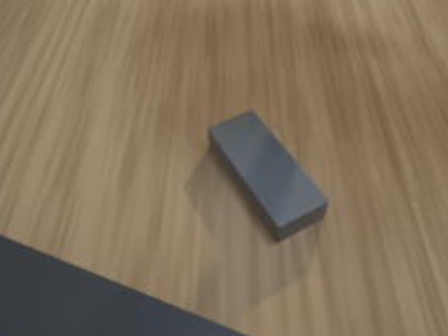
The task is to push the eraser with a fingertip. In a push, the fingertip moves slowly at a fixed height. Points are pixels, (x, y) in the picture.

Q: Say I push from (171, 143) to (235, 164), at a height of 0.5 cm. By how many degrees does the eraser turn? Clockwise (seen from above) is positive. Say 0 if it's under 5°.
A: 18
